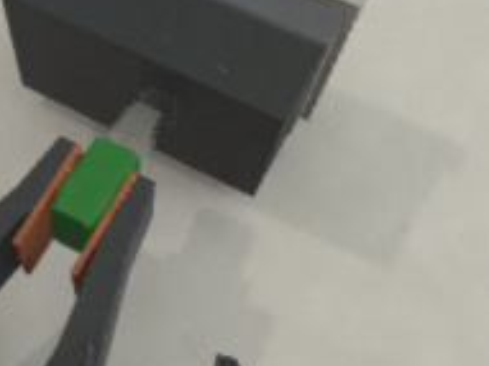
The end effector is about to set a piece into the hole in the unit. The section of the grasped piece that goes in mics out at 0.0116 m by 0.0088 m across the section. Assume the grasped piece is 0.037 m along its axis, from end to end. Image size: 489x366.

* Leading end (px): (146, 121)
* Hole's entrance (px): (161, 107)
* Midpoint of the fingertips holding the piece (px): (108, 178)
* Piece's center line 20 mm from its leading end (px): (106, 180)
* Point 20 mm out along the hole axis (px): (122, 170)
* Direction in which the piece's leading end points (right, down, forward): [0.48, -0.78, 0.40]
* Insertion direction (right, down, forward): [0.49, -0.83, 0.26]
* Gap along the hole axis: 6.5 mm
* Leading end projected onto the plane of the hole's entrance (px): (158, 101)

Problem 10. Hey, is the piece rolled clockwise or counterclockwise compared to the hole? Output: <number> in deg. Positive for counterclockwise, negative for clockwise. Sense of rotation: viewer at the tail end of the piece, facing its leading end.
1

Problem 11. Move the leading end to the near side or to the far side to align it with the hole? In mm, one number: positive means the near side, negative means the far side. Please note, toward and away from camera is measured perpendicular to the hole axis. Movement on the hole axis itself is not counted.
-1.8

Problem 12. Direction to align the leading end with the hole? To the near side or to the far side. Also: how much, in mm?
Far side, 1.8 mm

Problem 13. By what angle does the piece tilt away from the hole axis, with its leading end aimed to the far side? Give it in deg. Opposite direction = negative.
8

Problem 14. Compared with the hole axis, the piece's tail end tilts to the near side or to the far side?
Near side
